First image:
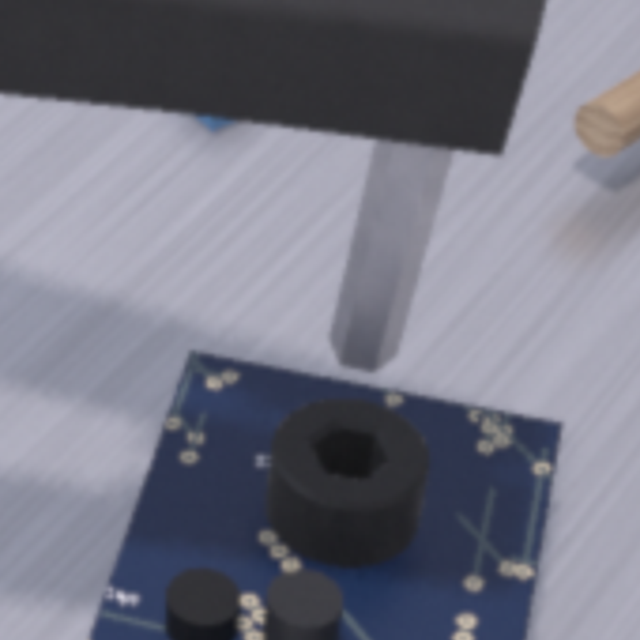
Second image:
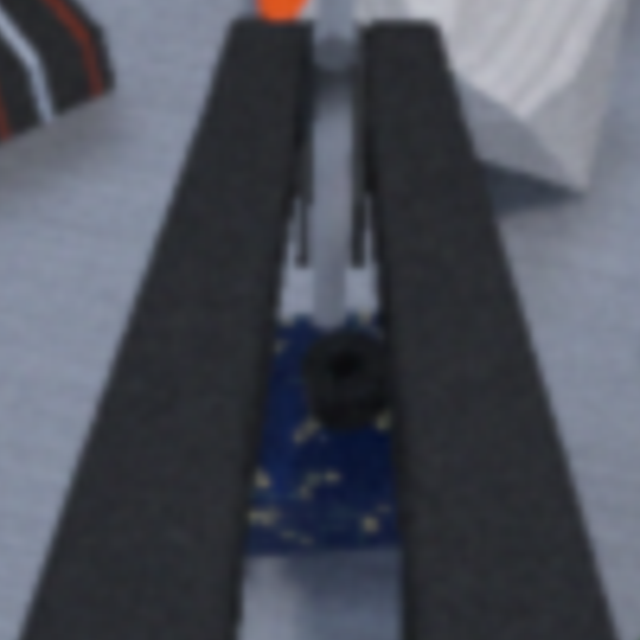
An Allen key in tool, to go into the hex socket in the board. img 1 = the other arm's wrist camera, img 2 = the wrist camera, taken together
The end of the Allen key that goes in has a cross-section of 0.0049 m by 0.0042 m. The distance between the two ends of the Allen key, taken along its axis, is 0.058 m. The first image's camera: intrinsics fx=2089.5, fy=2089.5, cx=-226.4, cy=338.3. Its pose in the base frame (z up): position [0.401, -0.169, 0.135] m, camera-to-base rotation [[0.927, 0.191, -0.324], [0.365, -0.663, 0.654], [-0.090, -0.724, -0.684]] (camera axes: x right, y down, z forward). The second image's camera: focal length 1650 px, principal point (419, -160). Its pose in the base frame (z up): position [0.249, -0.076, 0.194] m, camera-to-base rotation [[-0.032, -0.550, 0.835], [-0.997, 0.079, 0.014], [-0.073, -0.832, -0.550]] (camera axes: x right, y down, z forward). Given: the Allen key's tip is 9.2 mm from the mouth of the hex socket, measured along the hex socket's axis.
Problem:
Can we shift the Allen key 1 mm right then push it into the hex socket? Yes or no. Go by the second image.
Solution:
No. Tilt the Allen key's back end 7° left and 4° towards the camera, pivoting on its bottom. Then make that move, and guide it straight in.
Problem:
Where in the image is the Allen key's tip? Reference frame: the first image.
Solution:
(361, 349)
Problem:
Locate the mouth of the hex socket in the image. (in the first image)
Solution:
(350, 449)
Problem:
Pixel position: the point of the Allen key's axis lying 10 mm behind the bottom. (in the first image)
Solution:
(385, 258)
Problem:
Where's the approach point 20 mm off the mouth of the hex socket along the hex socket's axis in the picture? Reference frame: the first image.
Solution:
(379, 246)
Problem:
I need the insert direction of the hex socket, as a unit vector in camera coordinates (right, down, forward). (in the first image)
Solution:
[0.09, 0.72, 0.68]
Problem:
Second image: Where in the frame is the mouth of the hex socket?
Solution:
(343, 362)
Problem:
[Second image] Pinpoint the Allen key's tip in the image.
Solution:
(328, 317)
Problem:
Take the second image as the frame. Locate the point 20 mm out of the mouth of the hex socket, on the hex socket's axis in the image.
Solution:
(327, 256)
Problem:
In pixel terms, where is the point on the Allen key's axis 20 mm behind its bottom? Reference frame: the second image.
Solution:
(331, 196)
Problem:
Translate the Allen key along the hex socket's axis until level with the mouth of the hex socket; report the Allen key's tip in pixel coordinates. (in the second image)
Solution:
(335, 364)
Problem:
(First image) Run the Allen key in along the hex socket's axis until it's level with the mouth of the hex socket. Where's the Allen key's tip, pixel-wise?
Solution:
(349, 438)
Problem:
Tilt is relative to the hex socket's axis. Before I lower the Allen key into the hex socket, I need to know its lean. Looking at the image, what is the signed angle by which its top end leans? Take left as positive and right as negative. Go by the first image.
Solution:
-4°
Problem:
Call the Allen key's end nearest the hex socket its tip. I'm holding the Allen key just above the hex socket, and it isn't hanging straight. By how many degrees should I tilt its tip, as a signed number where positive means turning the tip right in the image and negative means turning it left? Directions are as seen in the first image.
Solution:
4°
